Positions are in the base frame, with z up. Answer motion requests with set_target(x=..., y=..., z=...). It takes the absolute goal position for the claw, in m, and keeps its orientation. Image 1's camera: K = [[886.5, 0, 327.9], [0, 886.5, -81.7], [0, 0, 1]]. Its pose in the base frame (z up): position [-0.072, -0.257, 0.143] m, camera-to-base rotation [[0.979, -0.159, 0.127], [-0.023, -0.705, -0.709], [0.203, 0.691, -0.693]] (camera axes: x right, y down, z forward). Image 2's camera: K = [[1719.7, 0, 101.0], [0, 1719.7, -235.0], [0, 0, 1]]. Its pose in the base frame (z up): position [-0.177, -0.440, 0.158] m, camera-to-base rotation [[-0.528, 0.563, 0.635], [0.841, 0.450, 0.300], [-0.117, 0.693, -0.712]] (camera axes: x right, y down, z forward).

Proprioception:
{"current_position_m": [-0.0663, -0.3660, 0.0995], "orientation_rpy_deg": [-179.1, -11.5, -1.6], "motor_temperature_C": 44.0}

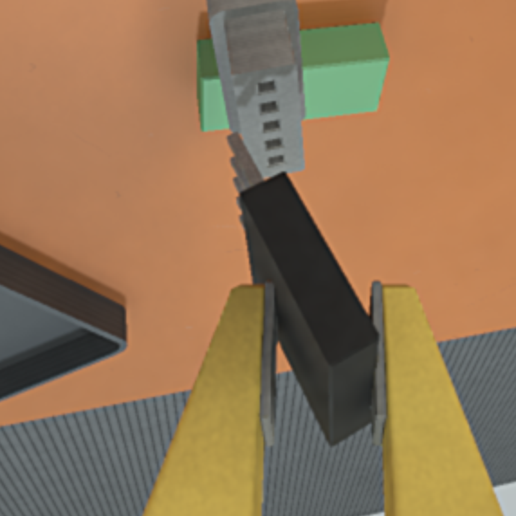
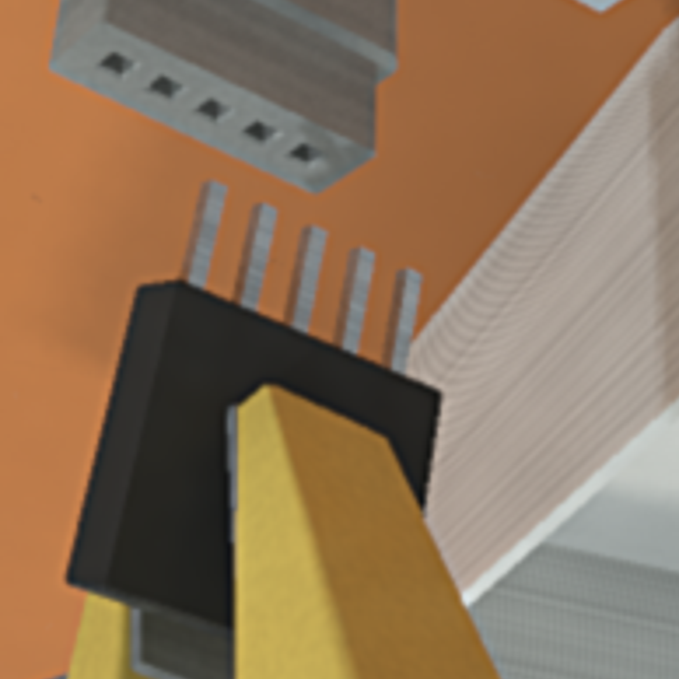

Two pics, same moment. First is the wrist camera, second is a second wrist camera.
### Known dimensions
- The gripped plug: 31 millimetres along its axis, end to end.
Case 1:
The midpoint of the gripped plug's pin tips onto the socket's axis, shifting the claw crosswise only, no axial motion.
set_target(x=-0.0604, y=-0.3730, z=0.0995)
